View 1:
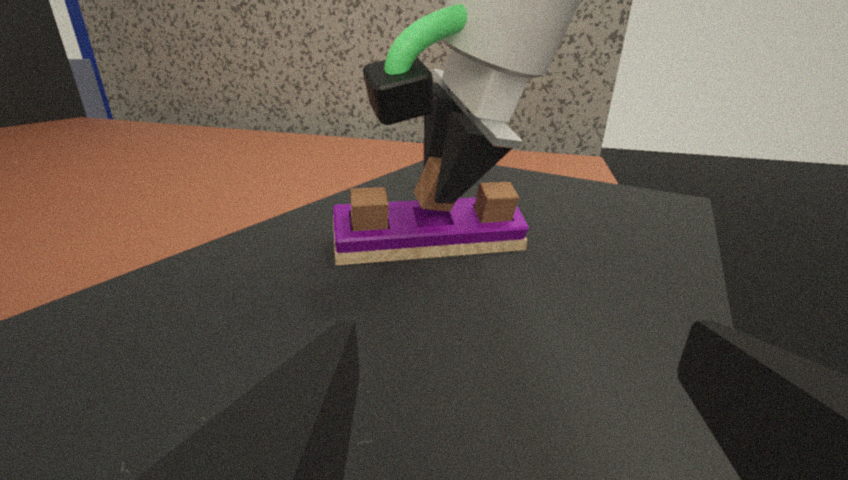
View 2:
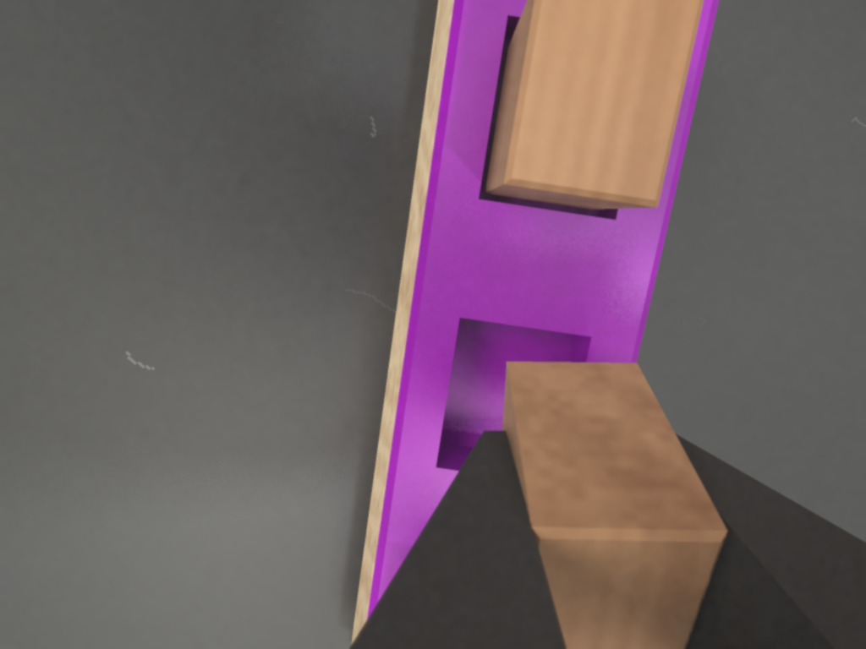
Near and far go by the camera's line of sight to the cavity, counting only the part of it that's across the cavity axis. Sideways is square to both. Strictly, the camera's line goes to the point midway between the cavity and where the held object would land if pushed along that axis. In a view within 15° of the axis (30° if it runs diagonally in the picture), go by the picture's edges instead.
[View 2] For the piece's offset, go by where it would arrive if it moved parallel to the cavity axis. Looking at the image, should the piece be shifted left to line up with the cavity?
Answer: Yes

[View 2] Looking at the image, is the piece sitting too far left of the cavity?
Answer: No

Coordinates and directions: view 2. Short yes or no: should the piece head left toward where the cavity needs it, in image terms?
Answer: Yes

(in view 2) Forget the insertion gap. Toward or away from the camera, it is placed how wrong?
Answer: Too far away from the camera

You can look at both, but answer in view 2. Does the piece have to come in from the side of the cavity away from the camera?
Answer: Yes

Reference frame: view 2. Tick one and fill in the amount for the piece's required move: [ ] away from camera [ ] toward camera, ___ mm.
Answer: Toward camera, 4.4 mm

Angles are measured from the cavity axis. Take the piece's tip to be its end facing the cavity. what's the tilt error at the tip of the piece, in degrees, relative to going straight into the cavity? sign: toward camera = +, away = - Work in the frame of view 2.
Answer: +15°

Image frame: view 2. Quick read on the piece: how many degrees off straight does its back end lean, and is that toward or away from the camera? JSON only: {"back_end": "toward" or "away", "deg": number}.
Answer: {"back_end": "away", "deg": 15}

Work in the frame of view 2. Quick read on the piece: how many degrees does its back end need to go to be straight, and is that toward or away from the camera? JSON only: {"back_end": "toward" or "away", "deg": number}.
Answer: {"back_end": "toward", "deg": 15}

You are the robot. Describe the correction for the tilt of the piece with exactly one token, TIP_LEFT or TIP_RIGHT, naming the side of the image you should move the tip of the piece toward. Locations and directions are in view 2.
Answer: TIP_LEFT

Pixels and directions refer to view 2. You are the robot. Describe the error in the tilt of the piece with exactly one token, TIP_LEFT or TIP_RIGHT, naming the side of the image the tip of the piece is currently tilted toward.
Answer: TIP_RIGHT

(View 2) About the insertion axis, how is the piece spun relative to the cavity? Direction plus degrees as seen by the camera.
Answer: CCW 8°

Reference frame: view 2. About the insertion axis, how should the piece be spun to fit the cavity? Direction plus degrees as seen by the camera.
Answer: CW 8°
